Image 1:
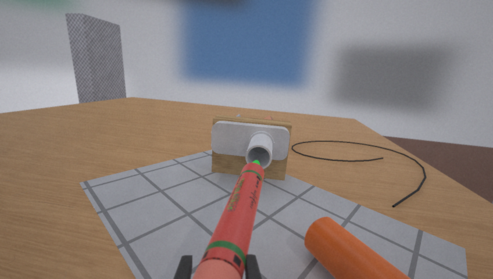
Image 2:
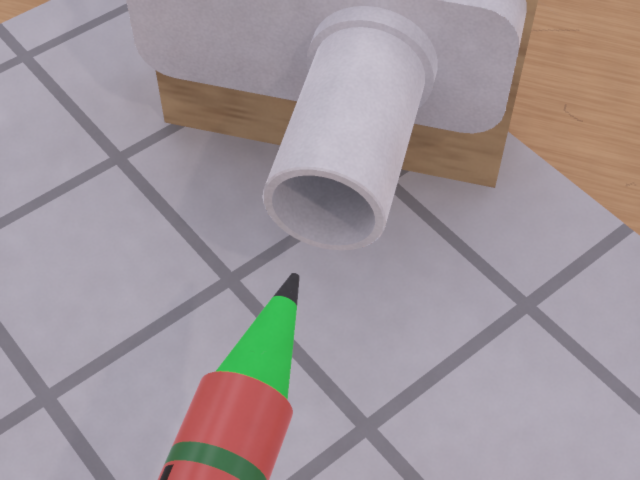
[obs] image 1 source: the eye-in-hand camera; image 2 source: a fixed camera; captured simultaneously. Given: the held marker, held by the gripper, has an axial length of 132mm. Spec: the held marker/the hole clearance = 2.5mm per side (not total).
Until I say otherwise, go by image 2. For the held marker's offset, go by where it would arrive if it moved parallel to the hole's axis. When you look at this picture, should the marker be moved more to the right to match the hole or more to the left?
right
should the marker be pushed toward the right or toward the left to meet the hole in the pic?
toward the right
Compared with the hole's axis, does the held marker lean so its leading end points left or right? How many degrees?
3° right
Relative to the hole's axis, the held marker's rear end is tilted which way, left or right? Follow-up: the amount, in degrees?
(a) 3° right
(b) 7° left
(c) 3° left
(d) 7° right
c
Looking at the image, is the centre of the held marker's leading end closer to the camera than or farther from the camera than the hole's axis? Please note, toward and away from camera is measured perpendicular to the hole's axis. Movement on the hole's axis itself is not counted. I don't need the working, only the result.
Closer
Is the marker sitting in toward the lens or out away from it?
in
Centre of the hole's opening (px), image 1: (258, 157)
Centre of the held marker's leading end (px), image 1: (257, 159)
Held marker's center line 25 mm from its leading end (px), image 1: (253, 171)
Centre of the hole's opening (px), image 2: (323, 211)
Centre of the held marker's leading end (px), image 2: (295, 275)
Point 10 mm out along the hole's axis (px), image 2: (310, 248)
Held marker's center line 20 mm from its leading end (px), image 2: (260, 362)
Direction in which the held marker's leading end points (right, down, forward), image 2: [0.30, -0.76, 0.58]
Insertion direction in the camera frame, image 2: [0.25, -0.77, 0.59]
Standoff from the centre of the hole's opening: 21.2 mm
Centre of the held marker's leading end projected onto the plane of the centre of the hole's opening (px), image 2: (322, 193)
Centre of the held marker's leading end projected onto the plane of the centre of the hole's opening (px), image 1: (259, 152)
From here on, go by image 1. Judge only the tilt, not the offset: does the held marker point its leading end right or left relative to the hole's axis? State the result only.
Right
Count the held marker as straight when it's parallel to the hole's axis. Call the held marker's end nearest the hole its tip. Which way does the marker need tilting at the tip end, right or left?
Left
